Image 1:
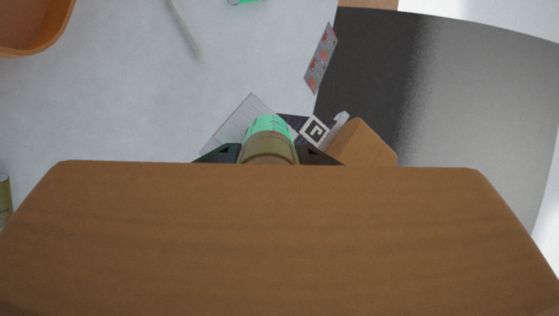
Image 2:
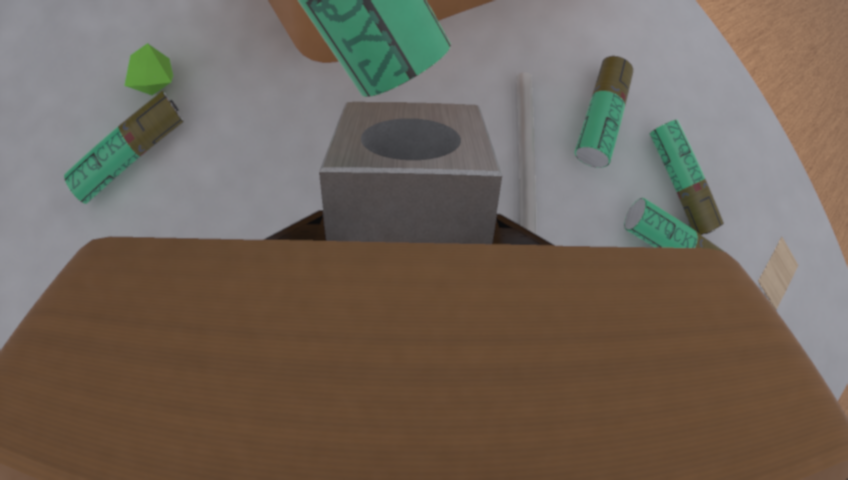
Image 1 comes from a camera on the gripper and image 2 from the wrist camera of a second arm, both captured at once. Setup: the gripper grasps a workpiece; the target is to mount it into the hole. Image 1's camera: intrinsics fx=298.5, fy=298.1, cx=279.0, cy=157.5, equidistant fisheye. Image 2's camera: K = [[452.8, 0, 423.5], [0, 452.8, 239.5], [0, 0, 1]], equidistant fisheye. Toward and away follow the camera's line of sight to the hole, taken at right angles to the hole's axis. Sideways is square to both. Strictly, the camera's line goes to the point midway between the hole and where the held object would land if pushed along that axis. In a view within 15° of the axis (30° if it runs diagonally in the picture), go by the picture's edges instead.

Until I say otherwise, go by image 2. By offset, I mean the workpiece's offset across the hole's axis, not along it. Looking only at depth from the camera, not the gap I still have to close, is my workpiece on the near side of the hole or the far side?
It's on the far side.

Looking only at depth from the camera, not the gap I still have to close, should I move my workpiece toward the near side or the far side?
Toward the near side.

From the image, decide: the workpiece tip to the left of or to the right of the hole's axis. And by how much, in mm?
1.4 mm left

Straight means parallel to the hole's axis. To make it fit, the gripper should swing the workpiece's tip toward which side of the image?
Left

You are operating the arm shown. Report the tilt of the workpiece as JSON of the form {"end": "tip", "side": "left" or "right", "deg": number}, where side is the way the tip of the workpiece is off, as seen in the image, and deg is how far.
{"end": "tip", "side": "right", "deg": 30.9}
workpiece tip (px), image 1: [268, 134]
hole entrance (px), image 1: [263, 140]
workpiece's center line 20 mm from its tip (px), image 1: [268, 144]
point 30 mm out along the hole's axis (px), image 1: [284, 128]
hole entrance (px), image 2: [410, 137]
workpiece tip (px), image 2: [405, 68]
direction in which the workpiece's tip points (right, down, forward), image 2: [0.48, 0.69, 0.54]
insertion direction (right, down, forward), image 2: [-0.04, 0.79, 0.61]
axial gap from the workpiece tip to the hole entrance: 14.8 mm
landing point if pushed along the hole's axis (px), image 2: [404, 134]
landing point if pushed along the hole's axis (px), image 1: [259, 139]
